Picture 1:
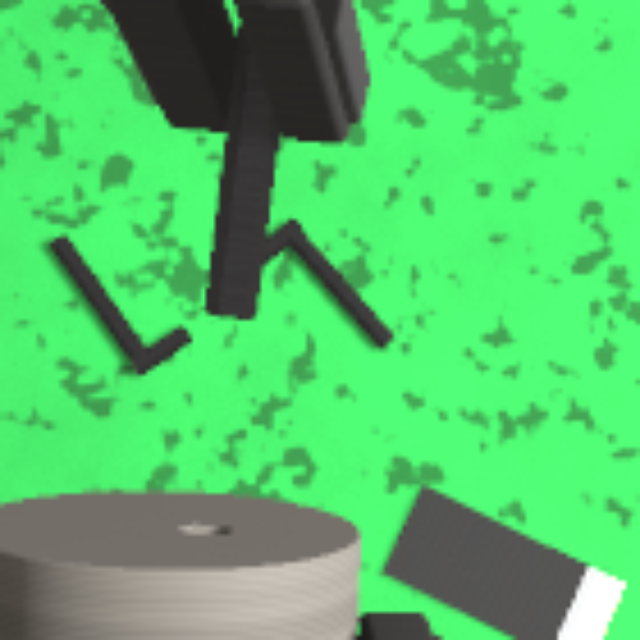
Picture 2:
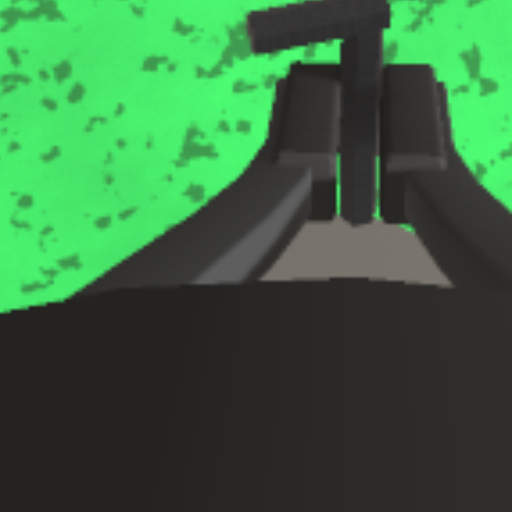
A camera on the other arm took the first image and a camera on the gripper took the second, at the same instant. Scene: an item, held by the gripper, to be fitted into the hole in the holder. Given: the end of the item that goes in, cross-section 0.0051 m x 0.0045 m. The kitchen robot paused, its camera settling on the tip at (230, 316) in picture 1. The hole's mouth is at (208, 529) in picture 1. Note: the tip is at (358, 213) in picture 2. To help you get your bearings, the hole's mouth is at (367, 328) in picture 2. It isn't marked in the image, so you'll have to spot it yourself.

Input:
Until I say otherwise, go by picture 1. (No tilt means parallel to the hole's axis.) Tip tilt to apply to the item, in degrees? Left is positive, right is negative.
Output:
-6°

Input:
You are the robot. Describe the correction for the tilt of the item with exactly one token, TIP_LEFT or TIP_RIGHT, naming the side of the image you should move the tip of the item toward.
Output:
TIP_RIGHT

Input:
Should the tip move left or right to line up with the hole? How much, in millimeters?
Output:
Left, 1.6 mm

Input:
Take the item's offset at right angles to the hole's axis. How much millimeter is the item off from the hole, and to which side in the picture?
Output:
1.6 mm to the right

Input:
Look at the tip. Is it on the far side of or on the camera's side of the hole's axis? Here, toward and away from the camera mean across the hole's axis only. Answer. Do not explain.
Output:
Far side

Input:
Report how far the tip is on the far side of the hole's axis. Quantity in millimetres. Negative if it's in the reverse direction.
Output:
5.1
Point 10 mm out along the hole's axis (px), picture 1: (210, 426)
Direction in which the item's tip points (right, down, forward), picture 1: [-0.12, 0.98, 0.15]
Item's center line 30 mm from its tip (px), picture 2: (361, 56)
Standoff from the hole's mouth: 20.1 mm
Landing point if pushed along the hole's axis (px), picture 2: (369, 294)
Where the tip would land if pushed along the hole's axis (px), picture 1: (224, 519)
